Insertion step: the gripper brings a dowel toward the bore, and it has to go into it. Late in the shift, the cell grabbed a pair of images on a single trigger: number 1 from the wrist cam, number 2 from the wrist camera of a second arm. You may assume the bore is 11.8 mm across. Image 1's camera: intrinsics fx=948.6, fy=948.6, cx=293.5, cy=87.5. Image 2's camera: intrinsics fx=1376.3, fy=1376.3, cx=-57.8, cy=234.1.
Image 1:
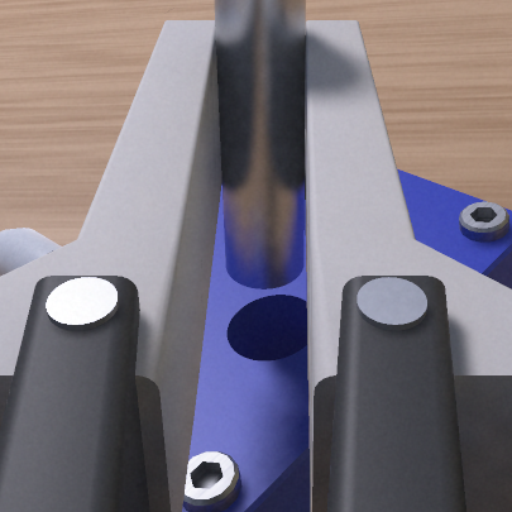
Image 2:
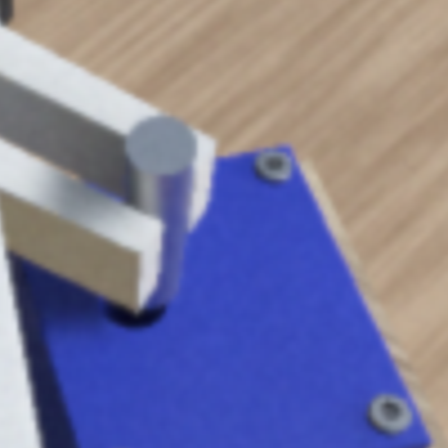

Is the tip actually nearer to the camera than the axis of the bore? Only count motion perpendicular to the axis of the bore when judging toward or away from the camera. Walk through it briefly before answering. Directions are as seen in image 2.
Image 2: tip at [149, 281], bore at [132, 300]
Image 1: tip at [264, 263], bore at [272, 326]
Let g be the gap along the axis, d the offset away from image 2's camera, and s the offset to the right in image 2
s ≈ 2.1 mm
In image 2 it looks 3.6 mm out along the axis: 0.56 g + 0.83 d - 0.01 s = 3.6
In image 1 it looks 7.7 mm out along the axis: 0.74 g - 0.12 d + 0.66 s = 7.7
Solving: g = 8.3 mm, d = -1.3 mm
Answer: yes

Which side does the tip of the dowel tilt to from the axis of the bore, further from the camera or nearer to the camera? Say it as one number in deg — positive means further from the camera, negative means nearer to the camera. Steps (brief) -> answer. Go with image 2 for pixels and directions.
If it were straight, the dowel would be seen about 35° from end-on
It's seen about 26° from end-on
Its top leans 35 - 26 = 9° nearer to the camera, so its tip points further from the camera
Answer: 9

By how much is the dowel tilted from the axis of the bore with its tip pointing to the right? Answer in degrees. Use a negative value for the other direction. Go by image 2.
3
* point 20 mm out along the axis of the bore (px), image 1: [243, 199]
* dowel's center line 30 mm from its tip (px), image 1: [260, 48]
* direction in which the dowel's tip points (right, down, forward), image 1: [0.00, 0.88, 0.48]
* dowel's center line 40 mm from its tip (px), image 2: [160, 155]
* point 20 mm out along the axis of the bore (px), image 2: [145, 231]
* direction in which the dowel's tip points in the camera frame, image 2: [0.09, 0.47, 0.88]
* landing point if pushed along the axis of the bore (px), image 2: [143, 308]
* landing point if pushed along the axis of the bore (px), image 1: [275, 312]

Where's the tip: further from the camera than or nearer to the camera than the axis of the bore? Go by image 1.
further

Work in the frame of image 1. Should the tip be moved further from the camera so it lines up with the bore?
no
